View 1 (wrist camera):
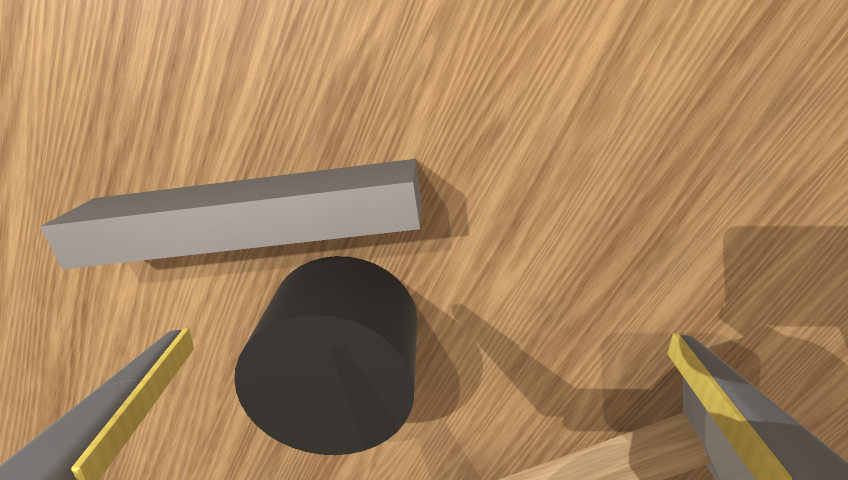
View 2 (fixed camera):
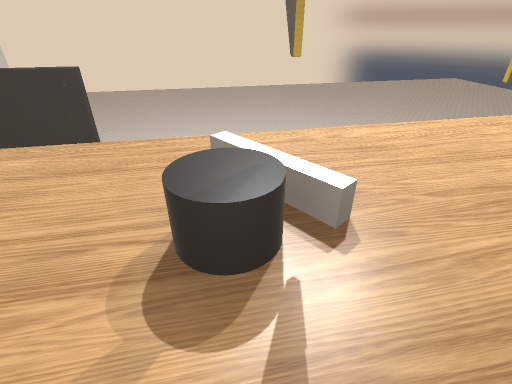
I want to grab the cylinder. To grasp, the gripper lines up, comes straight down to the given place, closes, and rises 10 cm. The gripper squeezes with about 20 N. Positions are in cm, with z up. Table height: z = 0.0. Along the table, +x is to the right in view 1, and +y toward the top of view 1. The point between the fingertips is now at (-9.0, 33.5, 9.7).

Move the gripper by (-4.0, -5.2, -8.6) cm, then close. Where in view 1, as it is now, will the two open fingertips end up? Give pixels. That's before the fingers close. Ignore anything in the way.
(215, 316) and (457, 318)

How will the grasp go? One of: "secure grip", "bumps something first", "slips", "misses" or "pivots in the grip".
secure grip

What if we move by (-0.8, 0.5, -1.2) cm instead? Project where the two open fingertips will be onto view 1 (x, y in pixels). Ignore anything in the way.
(176, 291) and (614, 295)

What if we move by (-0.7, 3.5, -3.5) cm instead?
(198, 143) and (607, 145)

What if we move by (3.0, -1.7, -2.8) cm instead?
(353, 328) and (717, 332)

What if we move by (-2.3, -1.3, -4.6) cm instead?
(195, 282) and (523, 285)

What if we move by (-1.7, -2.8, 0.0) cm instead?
(148, 431) and (575, 437)

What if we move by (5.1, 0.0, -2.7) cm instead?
(426, 279) and (816, 282)
